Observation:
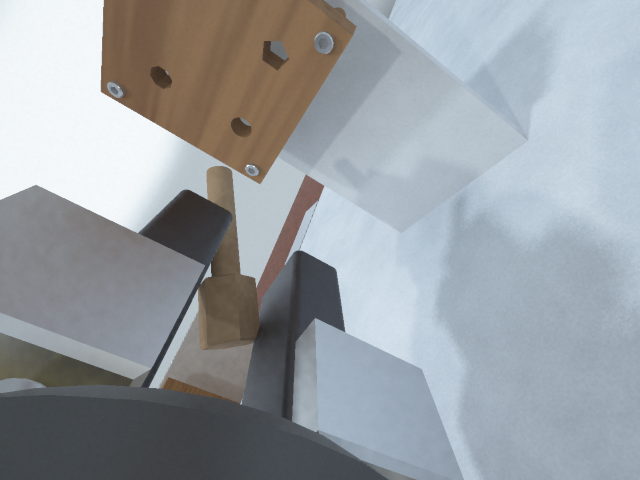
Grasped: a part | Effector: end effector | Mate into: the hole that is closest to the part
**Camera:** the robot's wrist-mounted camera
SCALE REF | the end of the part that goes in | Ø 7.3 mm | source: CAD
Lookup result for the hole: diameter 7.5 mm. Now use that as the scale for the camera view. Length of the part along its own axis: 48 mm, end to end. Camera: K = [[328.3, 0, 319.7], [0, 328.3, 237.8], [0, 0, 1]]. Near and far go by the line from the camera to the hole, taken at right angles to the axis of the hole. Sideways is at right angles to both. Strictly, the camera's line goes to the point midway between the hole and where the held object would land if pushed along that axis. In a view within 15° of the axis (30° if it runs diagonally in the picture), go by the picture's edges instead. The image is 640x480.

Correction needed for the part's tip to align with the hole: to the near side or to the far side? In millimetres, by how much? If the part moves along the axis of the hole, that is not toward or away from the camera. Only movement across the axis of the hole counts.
3.0 mm to the far side
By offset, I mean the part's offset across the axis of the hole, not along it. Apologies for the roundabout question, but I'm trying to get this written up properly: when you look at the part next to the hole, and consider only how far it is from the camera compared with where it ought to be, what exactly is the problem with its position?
It's too close to the camera
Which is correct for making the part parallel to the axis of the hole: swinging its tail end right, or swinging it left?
left
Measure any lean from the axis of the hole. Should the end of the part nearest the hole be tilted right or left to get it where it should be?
right
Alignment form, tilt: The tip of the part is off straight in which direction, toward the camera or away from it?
The tip is off straight by 3.1° toward the camera.
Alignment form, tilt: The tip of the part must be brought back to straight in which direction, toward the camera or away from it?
The tip must be brought back 3.1° away from the camera.
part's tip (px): (219, 173)
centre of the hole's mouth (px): (241, 127)
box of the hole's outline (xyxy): [230, 117, 251, 137]
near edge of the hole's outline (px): (246, 120)
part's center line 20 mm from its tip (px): (223, 235)
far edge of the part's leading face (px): (214, 179)
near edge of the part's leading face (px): (224, 166)
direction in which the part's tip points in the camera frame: [-0.17, -0.92, 0.36]
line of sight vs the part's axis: 55.9°
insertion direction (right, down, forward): [0.20, -0.74, 0.64]
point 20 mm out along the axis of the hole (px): (218, 161)
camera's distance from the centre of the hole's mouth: 12.3 cm
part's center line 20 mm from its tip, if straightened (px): (187, 221)
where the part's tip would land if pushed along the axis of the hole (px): (250, 125)
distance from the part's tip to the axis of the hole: 3.7 mm
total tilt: 28.9°
